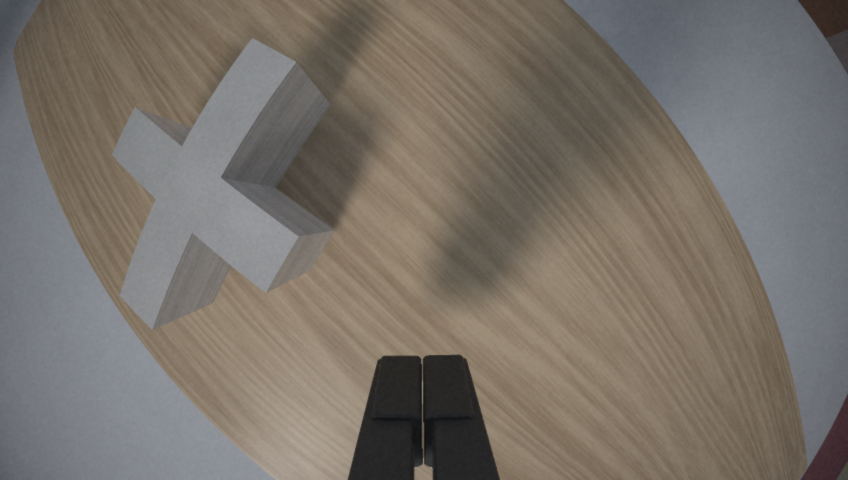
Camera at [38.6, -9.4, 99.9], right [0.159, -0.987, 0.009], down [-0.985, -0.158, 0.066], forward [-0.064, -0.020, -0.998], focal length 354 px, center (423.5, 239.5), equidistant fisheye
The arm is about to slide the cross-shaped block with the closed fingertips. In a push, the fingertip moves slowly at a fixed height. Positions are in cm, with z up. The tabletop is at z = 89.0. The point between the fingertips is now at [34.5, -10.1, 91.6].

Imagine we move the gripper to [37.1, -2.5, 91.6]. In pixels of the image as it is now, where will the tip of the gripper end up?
[173, 233]

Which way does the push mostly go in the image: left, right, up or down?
left

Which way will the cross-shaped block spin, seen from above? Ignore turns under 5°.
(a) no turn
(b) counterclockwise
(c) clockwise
c

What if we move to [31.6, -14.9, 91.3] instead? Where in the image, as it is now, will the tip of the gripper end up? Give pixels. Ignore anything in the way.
[556, 466]
